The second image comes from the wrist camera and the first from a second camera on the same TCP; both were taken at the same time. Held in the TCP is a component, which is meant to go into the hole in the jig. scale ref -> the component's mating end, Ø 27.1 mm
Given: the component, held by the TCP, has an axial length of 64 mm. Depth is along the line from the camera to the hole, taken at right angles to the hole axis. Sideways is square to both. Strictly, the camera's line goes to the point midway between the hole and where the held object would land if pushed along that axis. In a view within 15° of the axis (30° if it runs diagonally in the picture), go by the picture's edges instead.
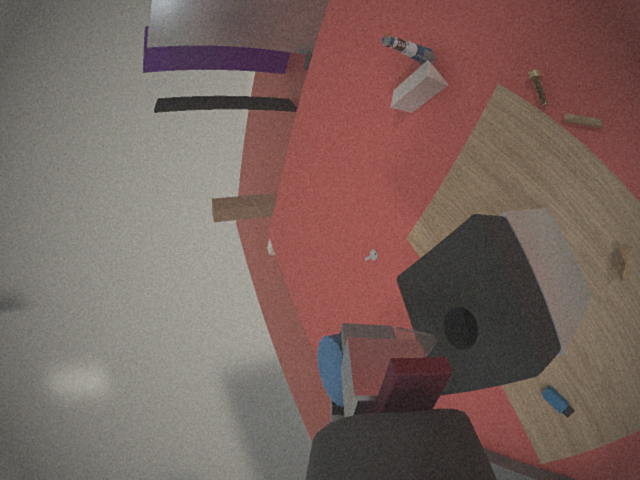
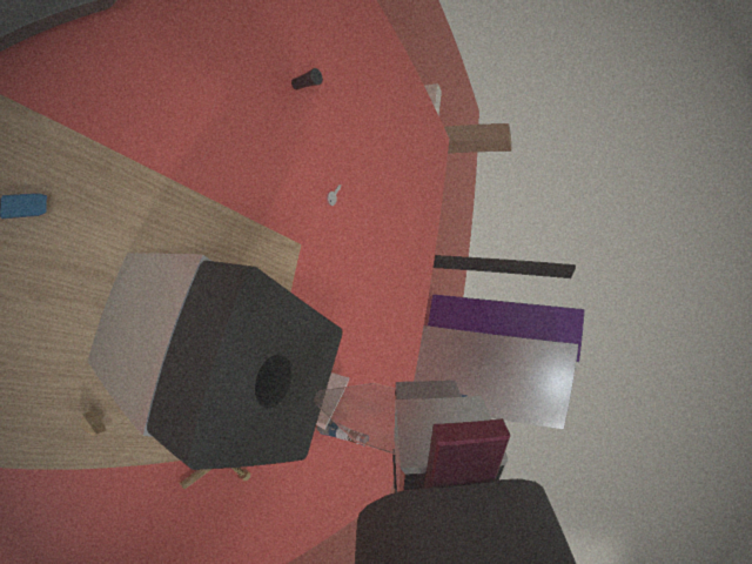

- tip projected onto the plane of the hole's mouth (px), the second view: (273, 381)
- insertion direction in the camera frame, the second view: [-0.92, -0.13, 0.38]
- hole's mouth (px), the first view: (460, 328)
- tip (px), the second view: (318, 397)
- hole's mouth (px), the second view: (274, 381)
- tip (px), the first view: (432, 340)
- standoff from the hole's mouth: 26.7 mm
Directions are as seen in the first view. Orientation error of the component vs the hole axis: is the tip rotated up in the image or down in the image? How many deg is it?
0.6° up
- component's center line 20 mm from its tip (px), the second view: (357, 410)
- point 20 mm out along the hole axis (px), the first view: (439, 336)
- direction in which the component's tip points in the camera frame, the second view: [-0.91, -0.13, 0.39]
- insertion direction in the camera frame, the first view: [0.91, -0.04, 0.41]
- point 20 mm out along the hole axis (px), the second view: (306, 393)
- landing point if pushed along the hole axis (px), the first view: (460, 329)
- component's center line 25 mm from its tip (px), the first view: (399, 352)
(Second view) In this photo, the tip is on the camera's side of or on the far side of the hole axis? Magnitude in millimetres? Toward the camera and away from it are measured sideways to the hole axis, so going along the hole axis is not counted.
0.5 mm to the camera's side
